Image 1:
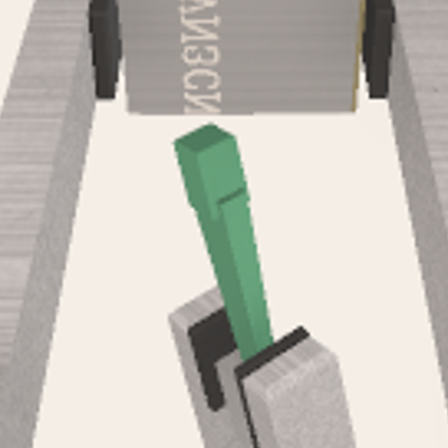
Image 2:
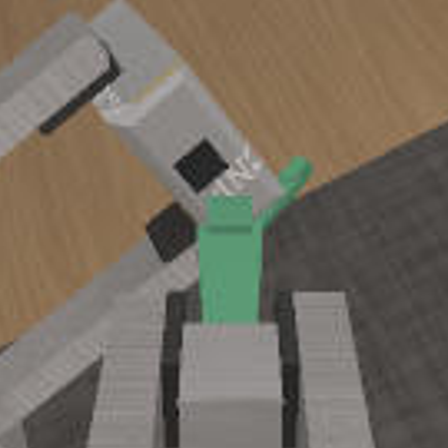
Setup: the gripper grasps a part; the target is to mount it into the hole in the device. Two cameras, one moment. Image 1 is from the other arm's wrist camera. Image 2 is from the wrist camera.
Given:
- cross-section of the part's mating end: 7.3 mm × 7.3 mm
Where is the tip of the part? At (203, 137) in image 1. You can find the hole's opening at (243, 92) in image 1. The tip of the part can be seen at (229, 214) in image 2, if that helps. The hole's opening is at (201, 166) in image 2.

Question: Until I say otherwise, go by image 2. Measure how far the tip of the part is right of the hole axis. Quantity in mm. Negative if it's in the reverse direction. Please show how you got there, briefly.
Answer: Tip at (229, 214), hole at (201, 166)
Gap along the axis ≈ 7.9 mm
Pushed straight in, it lands at (215, 196)
Its miss has a component of 13.0 px right
Scale that way ≈ 5.48 px/mm
Offset = 13.0 / 5.48 = 2.4 mm
Final answer: 2.4

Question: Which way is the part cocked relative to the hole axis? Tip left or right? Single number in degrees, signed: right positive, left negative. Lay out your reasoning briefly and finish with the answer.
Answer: Tip at (229, 214)
50 mm back along its center line: (230, 379)
If it were straight, that would be at (352, 370)
The difference has a component of 117.3 px left
At about 7.19 px/mm, that's 117.3 / 7.19 = 16.3 mm
Its back end leans asin(16.3 / 50) = 19° that way, so its tip points right
Final answer: 19

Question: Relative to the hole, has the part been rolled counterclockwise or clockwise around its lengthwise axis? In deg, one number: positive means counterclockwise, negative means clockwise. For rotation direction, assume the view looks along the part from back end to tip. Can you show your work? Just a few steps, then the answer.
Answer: Across its tip, its midline runs from (208, 214) to (251, 214)
Matched to the hole, that would run from (212, 225) to (247, 203)
So it's rolled about 36° clockwise
Final answer: -36

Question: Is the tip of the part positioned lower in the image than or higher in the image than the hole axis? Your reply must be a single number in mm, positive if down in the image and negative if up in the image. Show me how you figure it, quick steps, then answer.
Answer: Tip at (229, 214), hole at (201, 166)
Gap along the axis ≈ 7.9 mm
Pushed straight in, it lands at (215, 196)
Its miss has a component of 31.4 px down in the image
Scale that way ≈ 5.26 px/mm
Offset = 31.4 / 5.26 = 6.0 mm
Final answer: 6.0
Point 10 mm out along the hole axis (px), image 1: (243, 140)
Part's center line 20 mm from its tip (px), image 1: (229, 243)
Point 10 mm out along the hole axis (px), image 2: (219, 189)
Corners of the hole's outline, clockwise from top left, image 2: (172, 165), (205, 137), (230, 167), (197, 195)
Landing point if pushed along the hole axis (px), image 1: (202, 99)

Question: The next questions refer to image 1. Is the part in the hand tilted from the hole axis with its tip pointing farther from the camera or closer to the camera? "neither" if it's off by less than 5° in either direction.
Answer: Farther

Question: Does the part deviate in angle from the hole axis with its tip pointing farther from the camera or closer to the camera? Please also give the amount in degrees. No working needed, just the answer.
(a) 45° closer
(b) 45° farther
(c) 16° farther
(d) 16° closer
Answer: c
